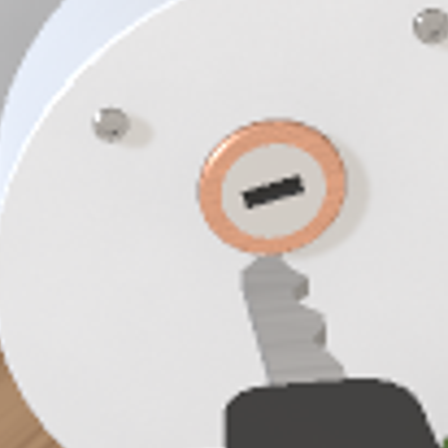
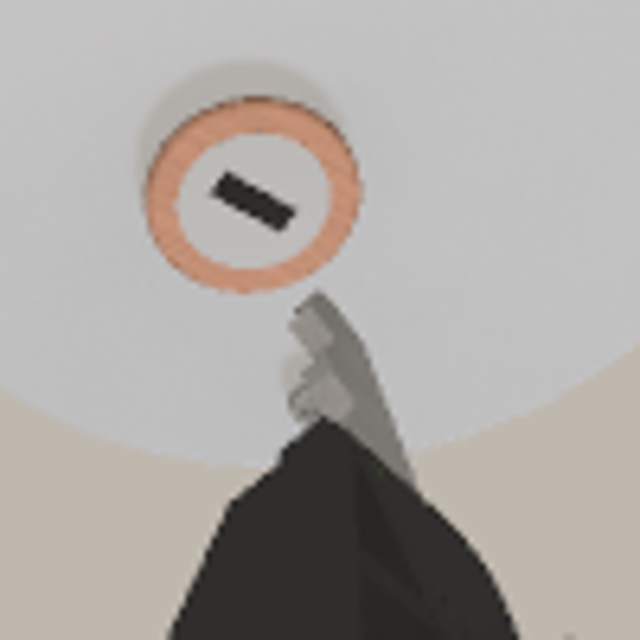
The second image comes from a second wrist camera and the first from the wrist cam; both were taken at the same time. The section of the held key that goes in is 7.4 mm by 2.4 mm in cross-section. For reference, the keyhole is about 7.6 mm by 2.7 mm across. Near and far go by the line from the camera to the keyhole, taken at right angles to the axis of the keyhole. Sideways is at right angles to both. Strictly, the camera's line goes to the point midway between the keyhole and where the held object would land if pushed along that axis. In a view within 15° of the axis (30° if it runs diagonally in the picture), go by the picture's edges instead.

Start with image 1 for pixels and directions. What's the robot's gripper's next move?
Twist the held key 14° anticlockwise, as seen from its back end. Shift the held key 3 mm to the right. Then push it straight in.
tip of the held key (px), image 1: (269, 263)
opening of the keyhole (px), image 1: (273, 191)
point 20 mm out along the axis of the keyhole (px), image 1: (301, 270)
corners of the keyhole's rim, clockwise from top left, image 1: (241, 191), (300, 174), (304, 192), (246, 209)
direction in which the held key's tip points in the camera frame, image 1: [-0.04, -0.50, 0.87]
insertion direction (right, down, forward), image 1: [-0.03, -0.47, 0.88]
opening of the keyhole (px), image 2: (253, 202)
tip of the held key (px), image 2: (316, 307)
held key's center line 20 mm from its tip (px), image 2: (363, 444)
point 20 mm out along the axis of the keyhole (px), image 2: (286, 320)
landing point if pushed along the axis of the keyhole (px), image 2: (287, 214)
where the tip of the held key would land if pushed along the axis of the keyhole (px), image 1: (249, 202)
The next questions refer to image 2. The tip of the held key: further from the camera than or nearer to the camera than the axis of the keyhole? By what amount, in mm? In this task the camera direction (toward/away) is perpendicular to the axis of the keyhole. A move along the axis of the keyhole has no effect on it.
further, 2 mm
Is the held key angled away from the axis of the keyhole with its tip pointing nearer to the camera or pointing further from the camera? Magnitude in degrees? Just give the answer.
further, 1°
